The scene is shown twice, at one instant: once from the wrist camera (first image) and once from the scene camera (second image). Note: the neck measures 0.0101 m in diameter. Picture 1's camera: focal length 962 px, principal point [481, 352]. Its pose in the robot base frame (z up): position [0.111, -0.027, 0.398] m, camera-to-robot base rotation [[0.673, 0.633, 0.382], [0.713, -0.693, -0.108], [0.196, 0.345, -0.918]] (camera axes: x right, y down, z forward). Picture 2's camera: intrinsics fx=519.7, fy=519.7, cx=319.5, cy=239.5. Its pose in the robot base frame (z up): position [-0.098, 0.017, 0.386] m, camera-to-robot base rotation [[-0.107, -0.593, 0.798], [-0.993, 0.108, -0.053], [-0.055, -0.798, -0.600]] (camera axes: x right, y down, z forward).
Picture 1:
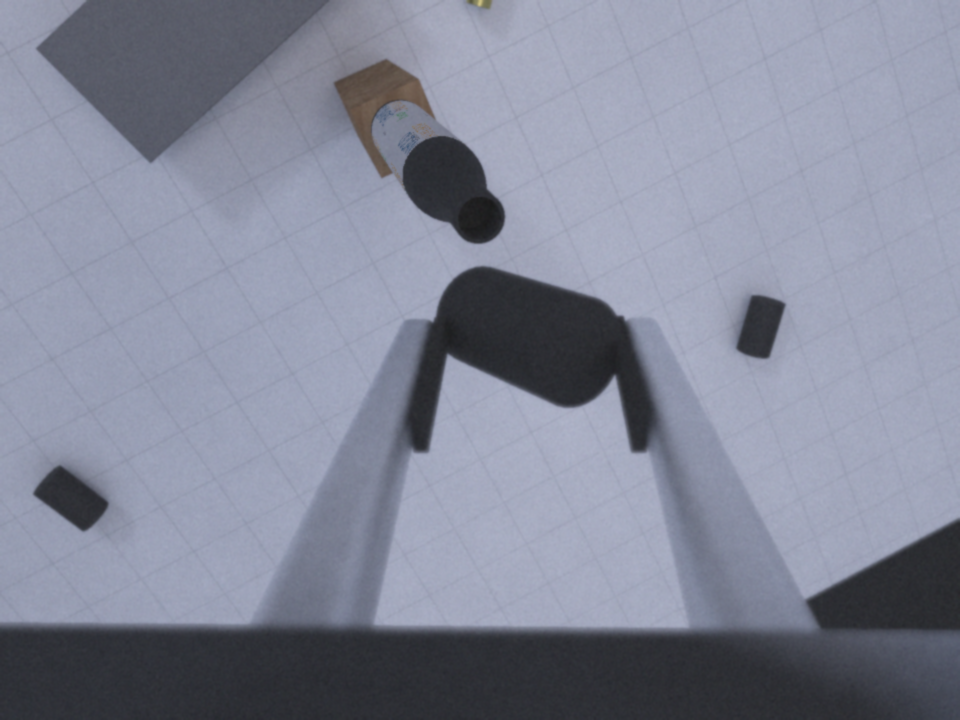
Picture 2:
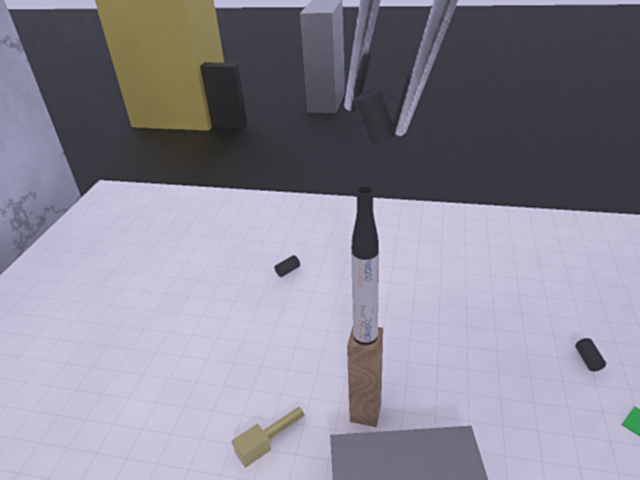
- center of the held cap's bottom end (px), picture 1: [477, 315]
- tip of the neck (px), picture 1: [479, 218]
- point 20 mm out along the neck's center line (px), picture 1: [502, 244]
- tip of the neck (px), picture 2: [364, 190]
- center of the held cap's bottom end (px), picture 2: [382, 138]
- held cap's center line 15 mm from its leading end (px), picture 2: [373, 113]
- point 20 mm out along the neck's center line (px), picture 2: [364, 160]
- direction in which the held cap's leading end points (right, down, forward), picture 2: [0.38, 0.83, 0.42]
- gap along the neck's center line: 32 mm
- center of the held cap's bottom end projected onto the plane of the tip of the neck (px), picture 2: [381, 187]
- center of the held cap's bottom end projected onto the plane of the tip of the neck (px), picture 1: [445, 262]
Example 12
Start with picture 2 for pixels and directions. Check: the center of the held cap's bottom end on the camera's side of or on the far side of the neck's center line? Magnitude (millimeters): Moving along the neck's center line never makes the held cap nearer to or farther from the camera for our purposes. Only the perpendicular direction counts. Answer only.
3 mm to the far side
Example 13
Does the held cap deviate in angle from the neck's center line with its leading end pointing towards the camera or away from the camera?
towards
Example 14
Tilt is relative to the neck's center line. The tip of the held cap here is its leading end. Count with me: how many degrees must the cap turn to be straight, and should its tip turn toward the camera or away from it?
8 degrees, away from the camera.
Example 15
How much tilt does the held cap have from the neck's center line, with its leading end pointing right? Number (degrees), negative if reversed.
20
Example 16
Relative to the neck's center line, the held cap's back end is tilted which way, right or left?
left
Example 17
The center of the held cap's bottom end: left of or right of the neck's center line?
right
